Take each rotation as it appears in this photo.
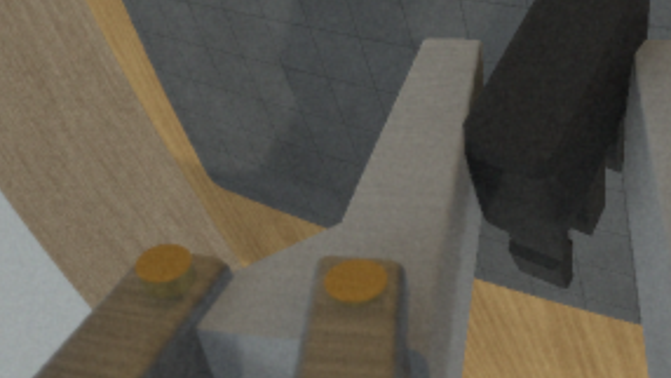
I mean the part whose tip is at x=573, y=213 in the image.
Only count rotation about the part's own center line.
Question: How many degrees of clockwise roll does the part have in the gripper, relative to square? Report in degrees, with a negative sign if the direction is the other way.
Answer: 24
